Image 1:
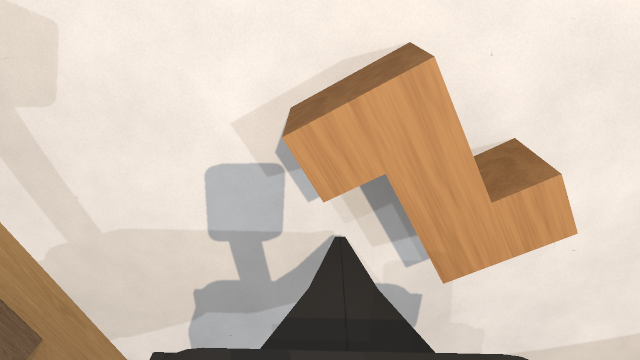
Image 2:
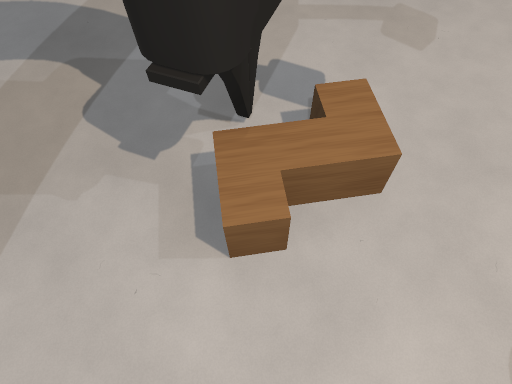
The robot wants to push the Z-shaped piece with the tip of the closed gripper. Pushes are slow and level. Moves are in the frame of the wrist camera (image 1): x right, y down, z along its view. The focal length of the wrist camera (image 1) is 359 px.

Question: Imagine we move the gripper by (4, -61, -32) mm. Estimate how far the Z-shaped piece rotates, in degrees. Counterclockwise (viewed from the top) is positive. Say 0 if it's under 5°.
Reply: -29

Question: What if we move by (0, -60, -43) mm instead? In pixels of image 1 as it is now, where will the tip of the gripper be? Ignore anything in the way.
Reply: (345, 100)

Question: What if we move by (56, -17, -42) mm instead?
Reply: (497, 215)

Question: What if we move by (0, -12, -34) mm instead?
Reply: (344, 226)

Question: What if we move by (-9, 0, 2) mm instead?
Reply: (321, 241)
